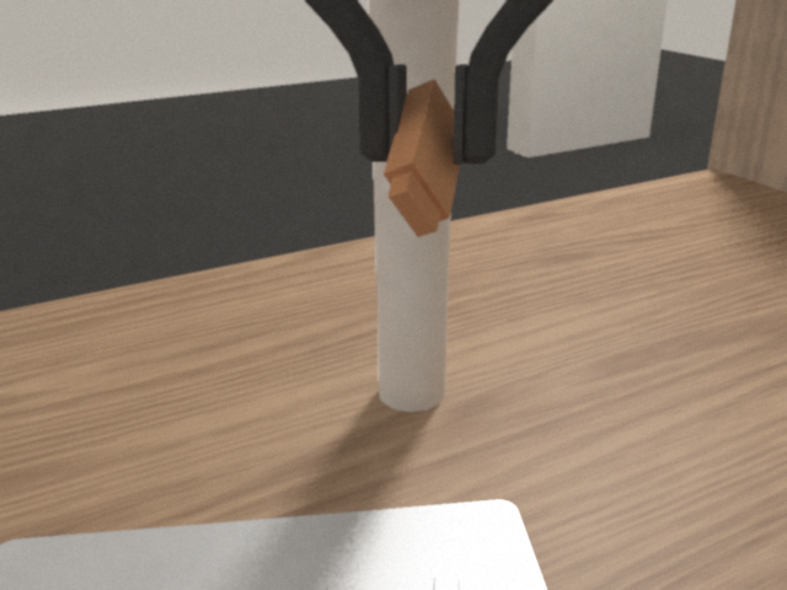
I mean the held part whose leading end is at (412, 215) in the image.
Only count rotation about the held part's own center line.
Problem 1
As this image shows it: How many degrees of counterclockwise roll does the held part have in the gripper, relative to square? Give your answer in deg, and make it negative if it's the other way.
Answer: 26
